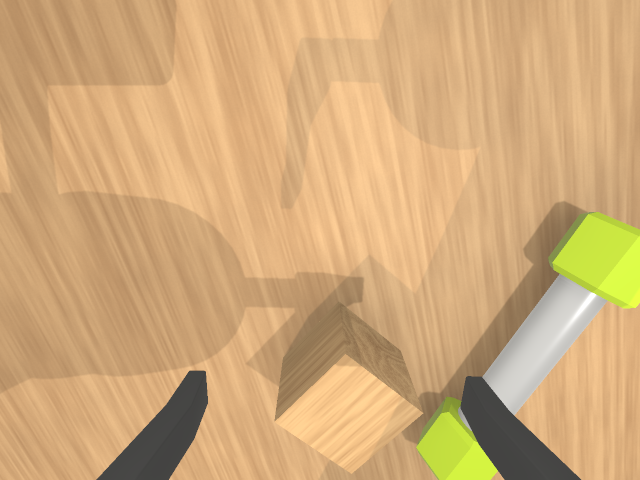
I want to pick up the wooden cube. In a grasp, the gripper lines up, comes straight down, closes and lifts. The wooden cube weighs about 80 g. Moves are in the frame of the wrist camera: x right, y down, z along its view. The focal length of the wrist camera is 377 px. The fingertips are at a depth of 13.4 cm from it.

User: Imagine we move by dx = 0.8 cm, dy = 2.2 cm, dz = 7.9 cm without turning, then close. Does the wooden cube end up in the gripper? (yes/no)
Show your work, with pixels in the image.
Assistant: Open fingertips: (263, 372) and (424, 375)
Their height above the table: 1.9 cm
Way in: clear.
The fingers overlap it by 3.2 cm from their tips.
Width at the pads: 7.1 cm
Once gripped, the pads press on it head-on.
Weight: about 80 g
Center of mass: (344, 382), 0.0 cm horizontally from the middle of where it's gripped
The pads can hold that.
Answer: yes
